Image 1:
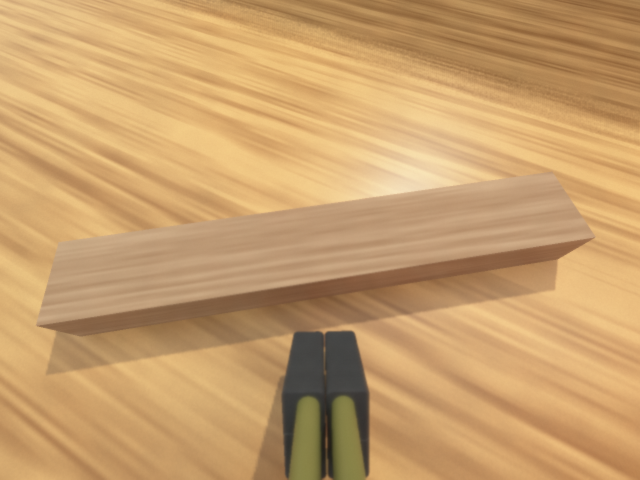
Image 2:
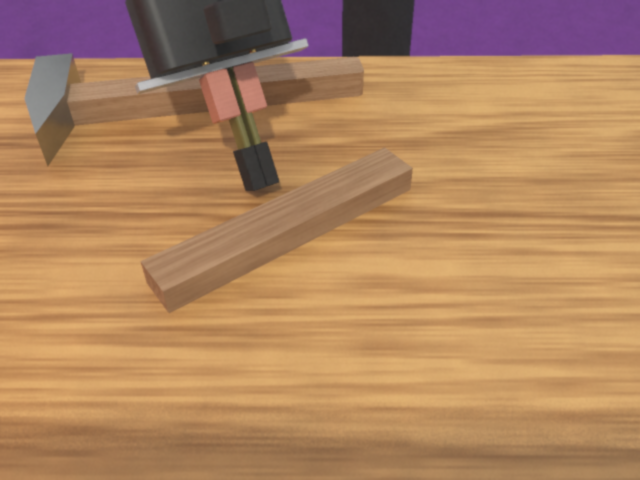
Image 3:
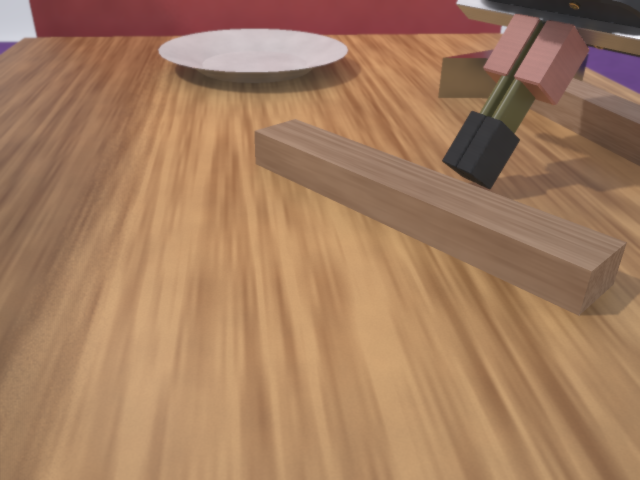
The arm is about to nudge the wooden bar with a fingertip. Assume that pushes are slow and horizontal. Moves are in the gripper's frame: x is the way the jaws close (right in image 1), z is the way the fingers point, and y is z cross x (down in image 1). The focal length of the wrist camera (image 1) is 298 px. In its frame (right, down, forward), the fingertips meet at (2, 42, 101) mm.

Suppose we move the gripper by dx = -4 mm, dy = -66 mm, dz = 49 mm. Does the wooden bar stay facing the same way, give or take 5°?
No.

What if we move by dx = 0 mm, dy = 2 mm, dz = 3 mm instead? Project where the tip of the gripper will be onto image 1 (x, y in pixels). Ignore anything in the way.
(324, 364)
